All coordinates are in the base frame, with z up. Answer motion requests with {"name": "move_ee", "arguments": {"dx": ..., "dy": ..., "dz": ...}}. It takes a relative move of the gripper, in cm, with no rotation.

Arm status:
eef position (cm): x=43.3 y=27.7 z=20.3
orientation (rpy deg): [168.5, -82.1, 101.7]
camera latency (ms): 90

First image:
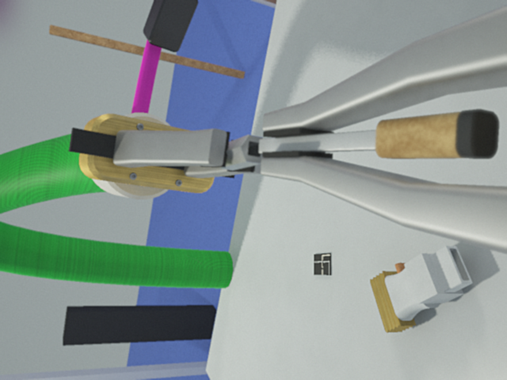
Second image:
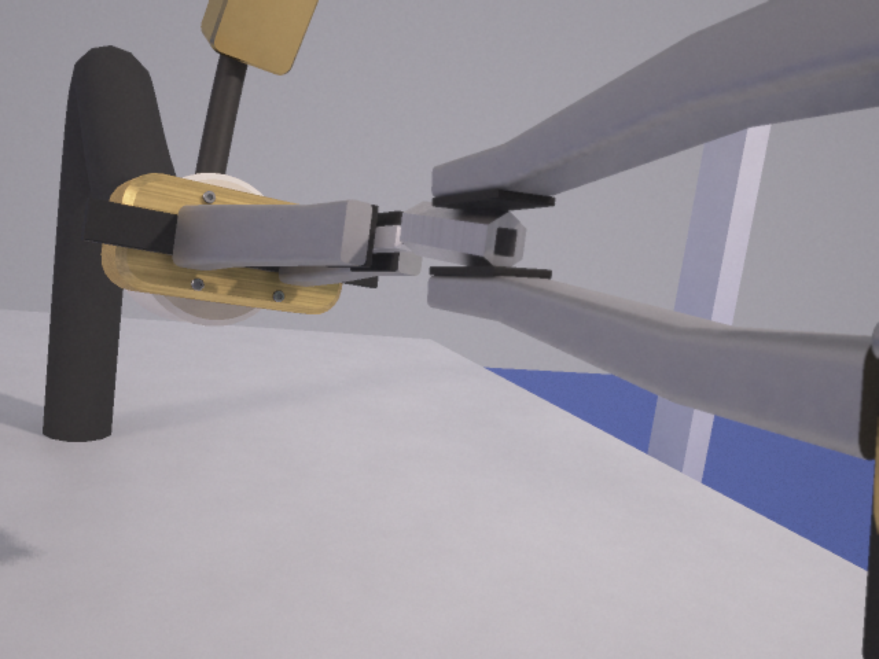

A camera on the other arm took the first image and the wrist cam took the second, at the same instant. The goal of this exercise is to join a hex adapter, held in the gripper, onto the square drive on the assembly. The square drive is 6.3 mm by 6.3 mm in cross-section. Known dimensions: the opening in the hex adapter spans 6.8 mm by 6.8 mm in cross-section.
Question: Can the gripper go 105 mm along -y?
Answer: {"name": "move_ee", "arguments": {"dx": 0.0, "dy": -10.5, "dz": 0.0}}
